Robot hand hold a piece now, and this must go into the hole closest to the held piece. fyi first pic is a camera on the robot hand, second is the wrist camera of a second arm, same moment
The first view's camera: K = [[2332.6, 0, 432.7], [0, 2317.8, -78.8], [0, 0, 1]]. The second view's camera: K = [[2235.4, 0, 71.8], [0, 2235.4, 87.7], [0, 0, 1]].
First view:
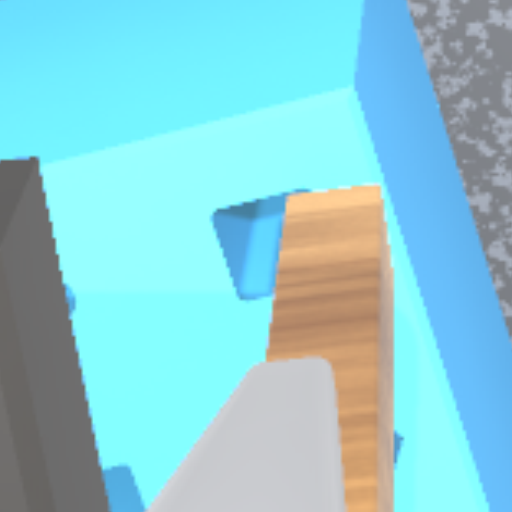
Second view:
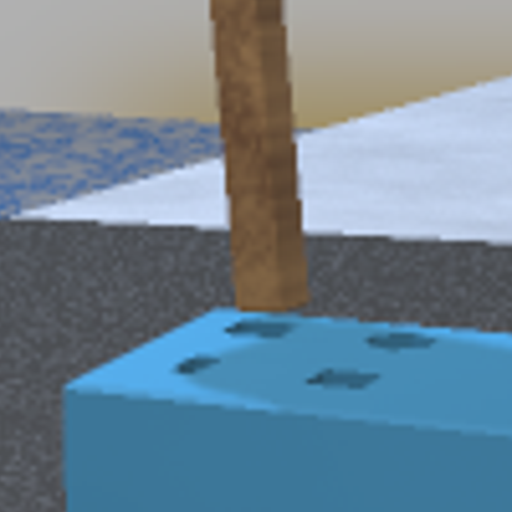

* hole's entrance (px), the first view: [274, 245]
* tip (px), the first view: [340, 232]
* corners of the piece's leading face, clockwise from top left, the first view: [286, 193], [380, 181], [393, 270], [299, 282]
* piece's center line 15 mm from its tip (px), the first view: [336, 294]
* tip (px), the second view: [273, 308]
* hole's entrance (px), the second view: [260, 328]
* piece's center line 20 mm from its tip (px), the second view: [261, 175]
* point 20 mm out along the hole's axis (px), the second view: [258, 195]
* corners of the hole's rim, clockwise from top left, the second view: [218, 333], [243, 319], [301, 324], [278, 338]
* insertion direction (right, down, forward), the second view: [0.02, 0.99, 0.12]
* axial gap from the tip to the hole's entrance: 1.8 mm
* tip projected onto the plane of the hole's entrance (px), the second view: [273, 319]
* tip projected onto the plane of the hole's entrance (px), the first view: [341, 223]

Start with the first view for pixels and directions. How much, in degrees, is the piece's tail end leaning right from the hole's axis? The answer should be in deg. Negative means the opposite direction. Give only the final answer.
+1

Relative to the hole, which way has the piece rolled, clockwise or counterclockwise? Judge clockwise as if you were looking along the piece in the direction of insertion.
clockwise

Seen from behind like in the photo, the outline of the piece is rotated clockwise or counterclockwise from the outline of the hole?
clockwise

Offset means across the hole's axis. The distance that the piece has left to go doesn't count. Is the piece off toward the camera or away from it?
toward

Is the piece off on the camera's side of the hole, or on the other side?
the camera's side

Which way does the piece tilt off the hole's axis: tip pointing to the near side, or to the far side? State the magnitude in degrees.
far side, 7 degrees

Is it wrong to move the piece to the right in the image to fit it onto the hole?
Yes

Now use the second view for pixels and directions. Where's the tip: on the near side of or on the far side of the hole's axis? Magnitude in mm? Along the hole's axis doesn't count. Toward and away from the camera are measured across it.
far side, 5.9 mm

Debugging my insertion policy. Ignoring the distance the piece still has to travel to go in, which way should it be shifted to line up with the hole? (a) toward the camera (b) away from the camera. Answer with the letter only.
a
